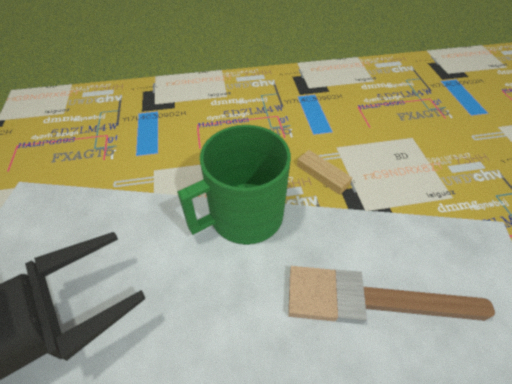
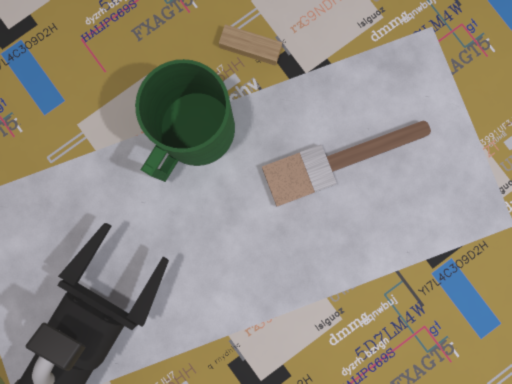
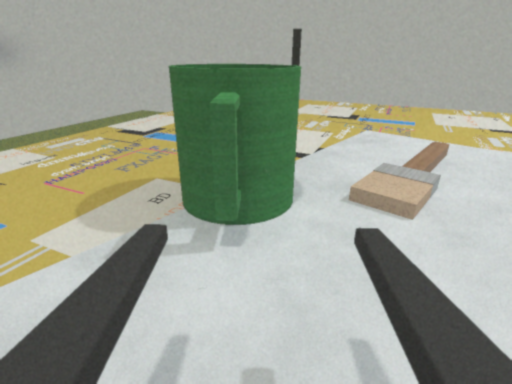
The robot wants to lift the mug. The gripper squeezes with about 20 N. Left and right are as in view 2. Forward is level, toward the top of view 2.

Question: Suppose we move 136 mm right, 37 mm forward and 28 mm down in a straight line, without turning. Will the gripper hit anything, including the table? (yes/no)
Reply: yes
